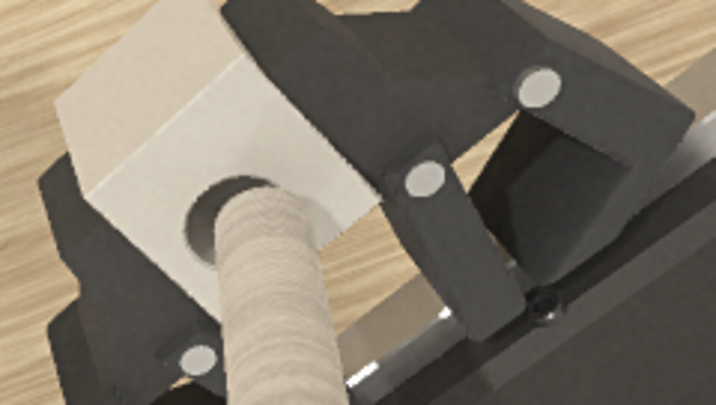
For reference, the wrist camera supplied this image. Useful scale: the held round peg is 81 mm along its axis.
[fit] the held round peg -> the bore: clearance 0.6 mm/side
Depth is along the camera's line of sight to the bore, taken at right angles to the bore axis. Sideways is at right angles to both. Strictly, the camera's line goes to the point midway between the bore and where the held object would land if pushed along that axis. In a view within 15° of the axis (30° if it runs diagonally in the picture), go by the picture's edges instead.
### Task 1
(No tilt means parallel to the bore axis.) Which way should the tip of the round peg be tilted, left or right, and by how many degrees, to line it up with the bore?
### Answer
Left, 10 degrees
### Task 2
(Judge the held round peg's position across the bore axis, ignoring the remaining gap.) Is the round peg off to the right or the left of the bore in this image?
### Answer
The right
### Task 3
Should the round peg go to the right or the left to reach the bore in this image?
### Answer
The left
